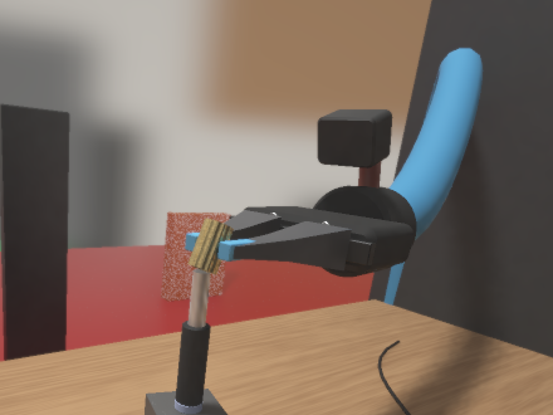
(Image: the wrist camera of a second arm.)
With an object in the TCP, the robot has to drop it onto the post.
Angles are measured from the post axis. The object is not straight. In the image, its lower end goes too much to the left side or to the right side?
left

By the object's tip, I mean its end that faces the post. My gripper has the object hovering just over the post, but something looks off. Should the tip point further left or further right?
Further right.

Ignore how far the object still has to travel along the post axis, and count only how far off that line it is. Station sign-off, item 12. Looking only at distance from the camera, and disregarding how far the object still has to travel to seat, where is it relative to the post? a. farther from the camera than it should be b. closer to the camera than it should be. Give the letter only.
b

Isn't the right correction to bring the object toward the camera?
No

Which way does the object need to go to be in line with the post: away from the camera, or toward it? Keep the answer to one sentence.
It needs to go away from the camera.

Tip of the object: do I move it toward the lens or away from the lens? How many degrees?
Away from the lens, 16°
